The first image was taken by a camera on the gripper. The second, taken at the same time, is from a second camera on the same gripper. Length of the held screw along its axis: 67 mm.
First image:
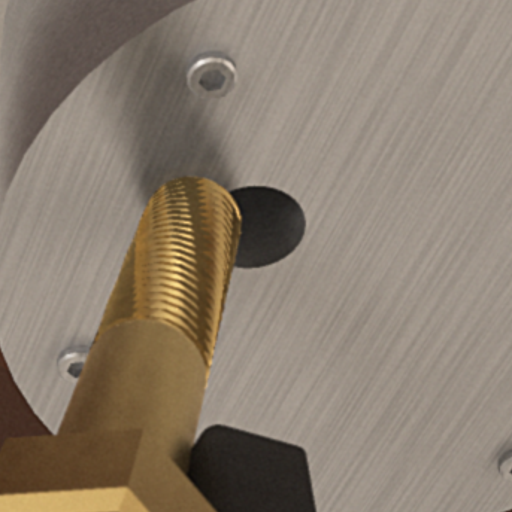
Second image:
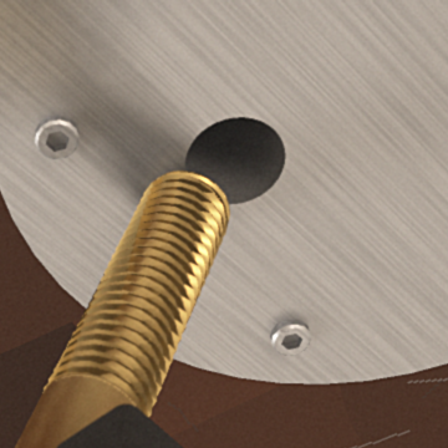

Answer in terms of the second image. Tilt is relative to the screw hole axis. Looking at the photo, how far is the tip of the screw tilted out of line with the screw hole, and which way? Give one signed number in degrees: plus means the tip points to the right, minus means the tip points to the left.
21°

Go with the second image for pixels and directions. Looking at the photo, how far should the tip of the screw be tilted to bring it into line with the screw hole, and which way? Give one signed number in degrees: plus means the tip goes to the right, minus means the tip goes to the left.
-21°

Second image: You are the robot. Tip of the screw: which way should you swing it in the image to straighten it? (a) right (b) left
b

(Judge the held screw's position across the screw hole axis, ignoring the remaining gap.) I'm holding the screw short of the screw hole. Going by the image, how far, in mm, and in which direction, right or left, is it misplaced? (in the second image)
6.2 mm, left

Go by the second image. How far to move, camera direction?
2.9 mm toward the camera.
